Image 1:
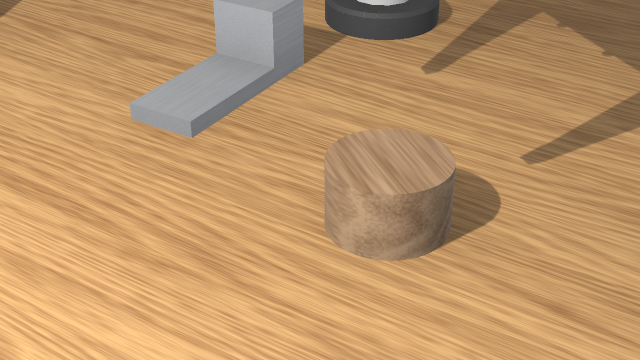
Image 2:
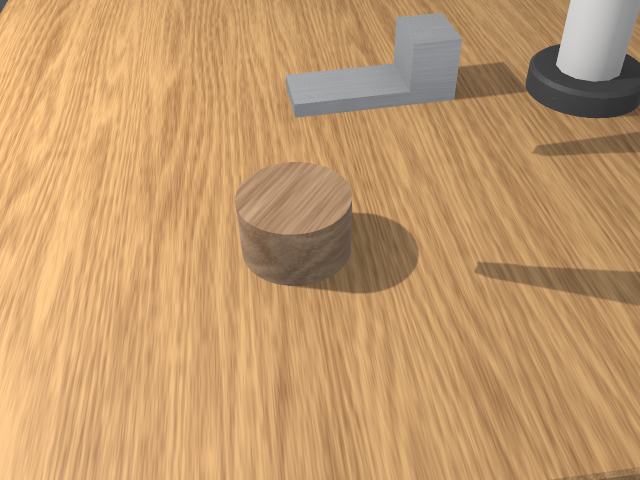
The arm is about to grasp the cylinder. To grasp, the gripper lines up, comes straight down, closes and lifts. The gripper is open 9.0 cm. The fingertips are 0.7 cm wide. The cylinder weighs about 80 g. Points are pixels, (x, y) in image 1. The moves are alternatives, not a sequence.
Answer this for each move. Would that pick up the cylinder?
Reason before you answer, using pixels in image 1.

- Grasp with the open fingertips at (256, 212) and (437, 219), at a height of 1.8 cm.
Way in: a finger hits the cylinder at (440, 181).
Answer: No.

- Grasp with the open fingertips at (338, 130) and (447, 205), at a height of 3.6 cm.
Way in: clear.
The fingers overlap it by 0.3 cm from their tips.
Width at the pads: 6.5 cm
Once gripped, the pads press on it head-on.
Weight: about 80 g
Center of mass: (388, 192), 0.1 cm horizontally from the middle of where it's gripped
The pads can hold that.
Answer: Yes.

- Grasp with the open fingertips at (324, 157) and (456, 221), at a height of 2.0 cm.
Way in: clear.
The fingers overlap it by 1.9 cm from their tips.
Width at the pads: 6.5 cm
Once gripped, the pads press on it head-on.
Weight: about 80 g
Center of mass: (388, 192), 0.3 cm horizontally from the middle of where it's gripped
The pads can hold that.
Answer: Yes.

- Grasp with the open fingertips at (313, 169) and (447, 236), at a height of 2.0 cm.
Way in: clear.
The fingers overlap it by 1.9 cm from their tips.
Width at the pads: 6.3 cm
Once gripped, the pads press on it about 20° from head-on.
Weight: about 80 g
Center of mass: (388, 192), 1.2 cm horizontally from the middle of where it's gripped
The pads can hold that.
Answer: Yes.

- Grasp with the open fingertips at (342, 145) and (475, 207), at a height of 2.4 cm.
Way in: clear.
The fingers overlap it by 1.5 cm from their tips.
Width at the pads: 6.1 cm
Once gripped, the pads press on it about 20° from head-on.
Weight: about 80 g
Center of mass: (388, 192), 1.4 cm horizontally from the middle of where it's gripped
The pads can hold that.
Answer: Yes.

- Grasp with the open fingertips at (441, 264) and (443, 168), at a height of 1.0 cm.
Way in: clear.
The fingers overlap it by 2.9 cm from their tips.
They meet a corner or a slope.
That's too steep for friction to hold.
Answer: No.

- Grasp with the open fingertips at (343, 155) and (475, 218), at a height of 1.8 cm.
Way in: clear.
The fingers overlap it by 2.1 cm from their tips.
Width at the pads: 6.2 cm
Once gripped, the pads press on it about 20° from head-on.
Weight: about 80 g
Center of mass: (388, 192), 1.3 cm horizontally from the middle of where it's gripped
The pads can hold that.
Answer: Yes.

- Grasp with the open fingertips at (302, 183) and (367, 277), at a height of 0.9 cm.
Way in: clear.
The fingers overlap it by 3.0 cm from their tips.
They meet a corner or a slope.
That's too steep for friction to hold.
Answer: No.
